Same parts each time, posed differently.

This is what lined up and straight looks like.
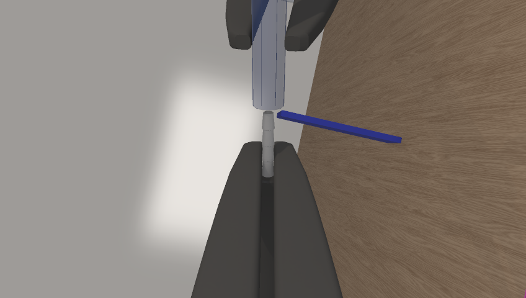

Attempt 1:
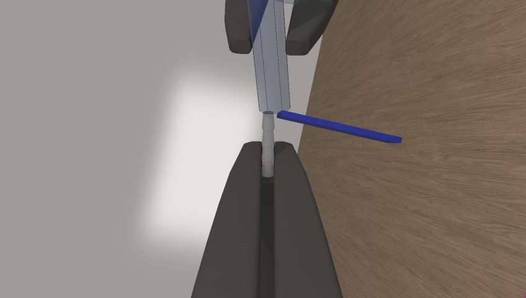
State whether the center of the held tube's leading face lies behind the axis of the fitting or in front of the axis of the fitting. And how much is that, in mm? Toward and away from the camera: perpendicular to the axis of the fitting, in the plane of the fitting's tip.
In front, 0.6 mm

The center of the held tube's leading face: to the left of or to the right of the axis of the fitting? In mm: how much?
Right, 2.1 mm
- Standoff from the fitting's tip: 1.5 mm

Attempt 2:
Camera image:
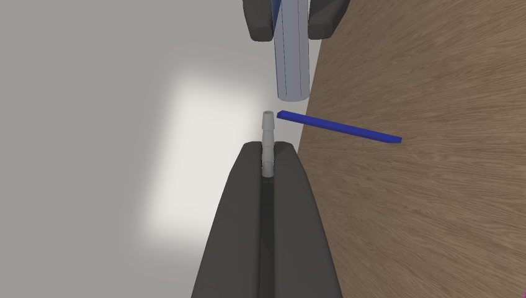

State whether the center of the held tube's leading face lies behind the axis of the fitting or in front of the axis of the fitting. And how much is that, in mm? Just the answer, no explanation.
In front, 0.5 mm

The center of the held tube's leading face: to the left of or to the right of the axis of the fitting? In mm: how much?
Right, 8.0 mm
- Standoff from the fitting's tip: 5.9 mm

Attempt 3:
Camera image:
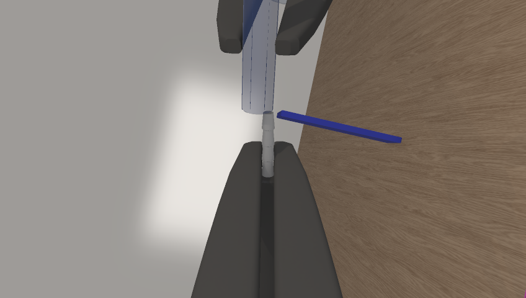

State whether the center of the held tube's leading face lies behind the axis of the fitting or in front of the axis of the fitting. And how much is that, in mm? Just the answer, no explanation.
In front, 0.8 mm

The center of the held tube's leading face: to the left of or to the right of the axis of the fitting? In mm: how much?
Left, 3.6 mm
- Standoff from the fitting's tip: 1.5 mm

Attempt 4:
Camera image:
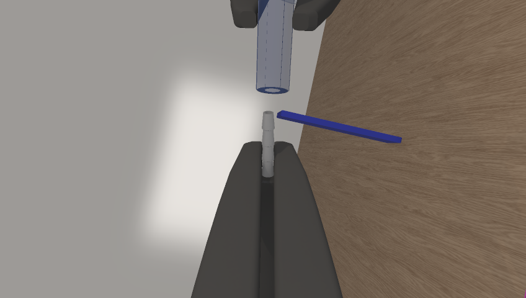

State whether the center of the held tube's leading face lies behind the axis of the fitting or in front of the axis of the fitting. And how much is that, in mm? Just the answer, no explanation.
In front, 4.6 mm

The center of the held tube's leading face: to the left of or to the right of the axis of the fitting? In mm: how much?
Right, 1.3 mm
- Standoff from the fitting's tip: 8.9 mm
